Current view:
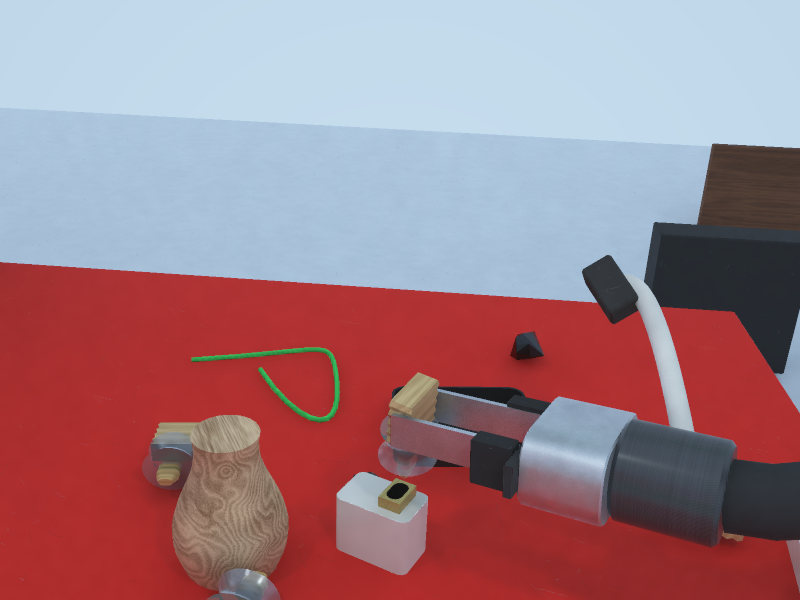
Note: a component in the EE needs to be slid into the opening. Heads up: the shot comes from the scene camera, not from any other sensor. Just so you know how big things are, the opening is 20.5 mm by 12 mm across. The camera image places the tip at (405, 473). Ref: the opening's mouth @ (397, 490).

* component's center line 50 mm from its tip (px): (411, 420)
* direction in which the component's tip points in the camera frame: [-0.08, 0.85, 0.52]
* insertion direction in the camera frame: [-0.03, 0.91, 0.41]
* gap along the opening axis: 18.8 mm
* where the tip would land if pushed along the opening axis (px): (404, 494)
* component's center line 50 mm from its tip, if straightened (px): (408, 415)

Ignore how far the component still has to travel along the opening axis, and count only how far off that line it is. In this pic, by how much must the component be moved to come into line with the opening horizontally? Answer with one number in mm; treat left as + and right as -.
+5.3 mm

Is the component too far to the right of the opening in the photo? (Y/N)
Y

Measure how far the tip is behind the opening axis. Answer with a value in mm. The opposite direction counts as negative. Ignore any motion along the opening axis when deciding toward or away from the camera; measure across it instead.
-3.6

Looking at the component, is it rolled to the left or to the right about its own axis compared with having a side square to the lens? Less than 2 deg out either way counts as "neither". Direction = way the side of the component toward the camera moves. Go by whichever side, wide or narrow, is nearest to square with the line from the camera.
left

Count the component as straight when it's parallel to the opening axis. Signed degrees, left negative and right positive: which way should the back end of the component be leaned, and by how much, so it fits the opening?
-3°

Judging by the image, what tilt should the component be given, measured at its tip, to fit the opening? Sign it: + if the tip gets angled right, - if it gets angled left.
3°

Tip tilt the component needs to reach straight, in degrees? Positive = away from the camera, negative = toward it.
-7°

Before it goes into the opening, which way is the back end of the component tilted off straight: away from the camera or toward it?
The back end is tilted 7° toward the camera.
